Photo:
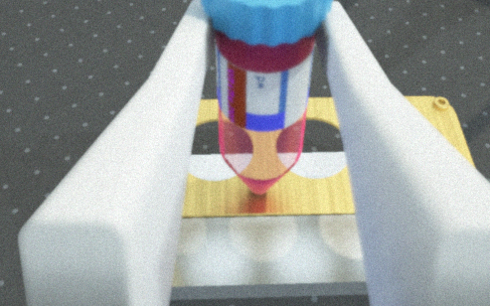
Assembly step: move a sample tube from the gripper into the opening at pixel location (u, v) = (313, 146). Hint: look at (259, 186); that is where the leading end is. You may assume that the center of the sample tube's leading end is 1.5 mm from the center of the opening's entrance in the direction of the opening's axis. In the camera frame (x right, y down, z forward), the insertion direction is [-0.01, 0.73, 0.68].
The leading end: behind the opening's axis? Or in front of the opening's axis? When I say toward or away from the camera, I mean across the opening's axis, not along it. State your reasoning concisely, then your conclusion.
Leading end at (259, 186), opening at (313, 146)
Gap along the axis ≈ 1.5 mm
Pushed straight in, it lands at (259, 188)
Its miss has a component of 47.0 px toward the viewer
Scale that way ≈ 2.19 px/mm
Offset = 47.0 / 2.19 = 21.5 mm
=> In front
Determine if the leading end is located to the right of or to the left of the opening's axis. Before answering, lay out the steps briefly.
Leading end at (259, 186), opening at (313, 146)
Gap along the axis ≈ 1.5 mm
Pushed straight in, it lands at (259, 188)
Its miss has a component of 50.5 px to the left
Scale that way ≈ 2.63 px/mm
Offset = 50.5 / 2.63 = 19.2 mm
=> Left
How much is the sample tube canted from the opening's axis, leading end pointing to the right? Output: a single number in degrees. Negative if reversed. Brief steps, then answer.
Leading end at (259, 186)
50 mm back along its center line: (262, 96)
If it were straight, that would be at (262, 95)
The difference has a component of 0.6 px to the right
At about 3.19 px/mm, that's 0.6 / 3.19 = 0.2 mm
Its rear end leans asin(0.2 / 50) = 0° that way
=> 0
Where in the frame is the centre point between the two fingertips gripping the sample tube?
(265, 14)
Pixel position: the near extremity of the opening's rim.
(311, 178)
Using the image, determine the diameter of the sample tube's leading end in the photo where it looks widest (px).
19 px
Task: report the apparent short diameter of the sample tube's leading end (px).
16 px
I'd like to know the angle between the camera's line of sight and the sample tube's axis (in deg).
33°
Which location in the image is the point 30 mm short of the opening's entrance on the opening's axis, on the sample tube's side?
(319, 95)
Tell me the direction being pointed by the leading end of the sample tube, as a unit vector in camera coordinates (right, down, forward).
[-0.02, 0.73, 0.68]
